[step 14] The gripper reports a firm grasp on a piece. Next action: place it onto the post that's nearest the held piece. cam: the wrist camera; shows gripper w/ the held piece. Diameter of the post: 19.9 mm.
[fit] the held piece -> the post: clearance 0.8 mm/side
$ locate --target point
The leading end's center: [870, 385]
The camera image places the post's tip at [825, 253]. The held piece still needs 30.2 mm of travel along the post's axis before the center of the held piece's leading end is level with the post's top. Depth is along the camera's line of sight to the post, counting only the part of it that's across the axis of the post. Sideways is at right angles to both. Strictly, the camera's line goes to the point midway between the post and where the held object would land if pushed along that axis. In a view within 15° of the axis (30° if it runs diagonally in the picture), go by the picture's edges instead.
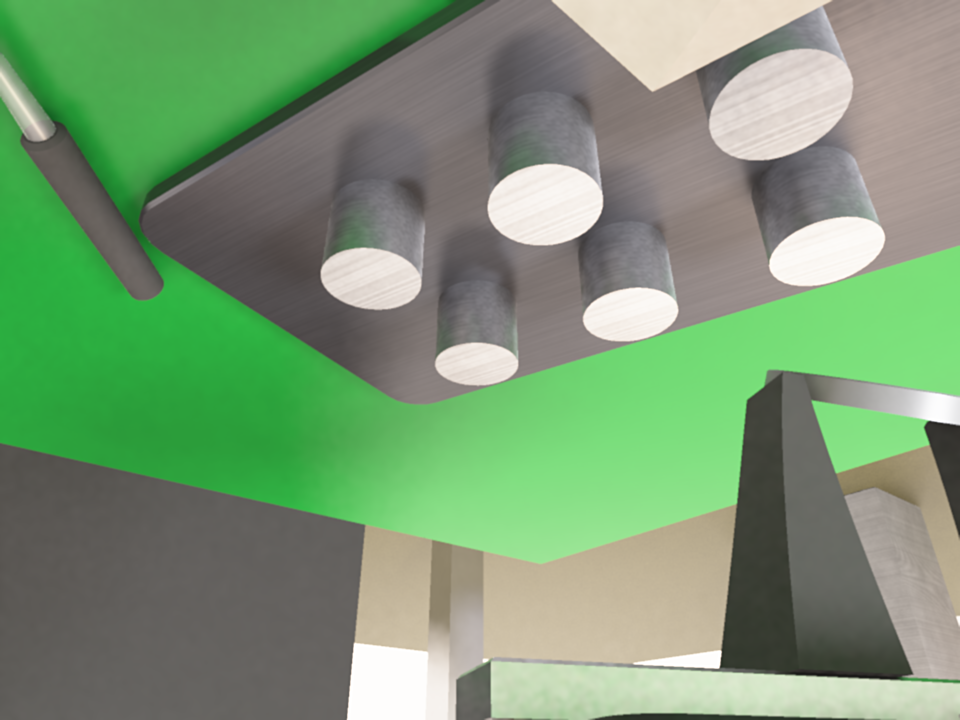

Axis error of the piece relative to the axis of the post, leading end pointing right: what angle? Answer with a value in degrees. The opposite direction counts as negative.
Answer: 25
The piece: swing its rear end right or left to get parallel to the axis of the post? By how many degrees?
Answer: right, 25°
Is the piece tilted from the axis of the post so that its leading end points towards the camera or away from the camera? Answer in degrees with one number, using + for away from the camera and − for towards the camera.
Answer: -23
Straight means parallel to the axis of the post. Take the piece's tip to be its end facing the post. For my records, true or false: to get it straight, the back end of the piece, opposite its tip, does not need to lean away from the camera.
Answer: True
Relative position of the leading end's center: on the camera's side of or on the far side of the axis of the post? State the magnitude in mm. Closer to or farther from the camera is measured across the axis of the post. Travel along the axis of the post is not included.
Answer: camera's side, 4 mm
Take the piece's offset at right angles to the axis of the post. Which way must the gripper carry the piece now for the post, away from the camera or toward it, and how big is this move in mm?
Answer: Away from the camera, 4 mm.
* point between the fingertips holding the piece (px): [866, 399]
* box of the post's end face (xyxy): [769, 217, 884, 285]
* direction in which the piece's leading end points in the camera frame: [0.16, -0.99, -0.02]
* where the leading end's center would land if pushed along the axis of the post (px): [824, 241]
